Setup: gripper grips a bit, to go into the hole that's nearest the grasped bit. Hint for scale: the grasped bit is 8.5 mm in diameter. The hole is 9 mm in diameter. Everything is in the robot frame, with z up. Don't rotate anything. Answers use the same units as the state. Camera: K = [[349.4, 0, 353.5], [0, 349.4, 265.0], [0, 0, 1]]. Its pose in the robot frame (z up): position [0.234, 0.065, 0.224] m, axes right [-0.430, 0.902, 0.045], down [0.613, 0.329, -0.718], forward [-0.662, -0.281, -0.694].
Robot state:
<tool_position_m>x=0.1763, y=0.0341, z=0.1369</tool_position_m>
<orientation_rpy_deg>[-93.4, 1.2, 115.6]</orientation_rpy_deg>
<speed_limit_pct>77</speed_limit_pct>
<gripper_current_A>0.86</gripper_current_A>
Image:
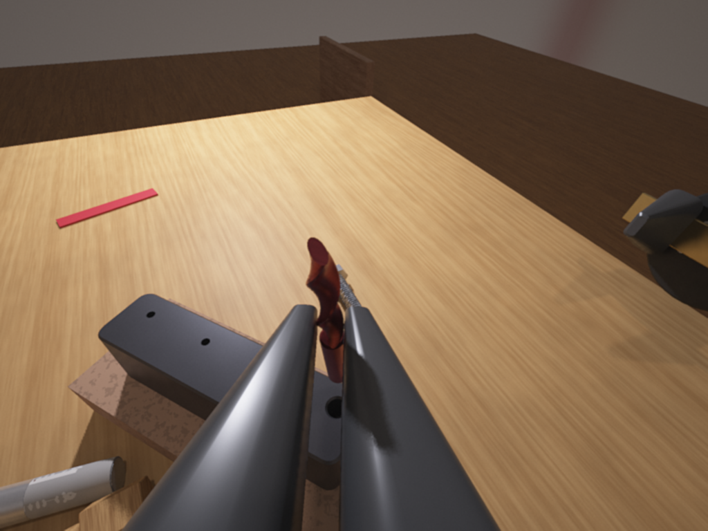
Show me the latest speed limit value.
77%
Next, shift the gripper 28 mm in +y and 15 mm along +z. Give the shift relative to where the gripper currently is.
x=0.0000, y=0.0280, z=0.0150
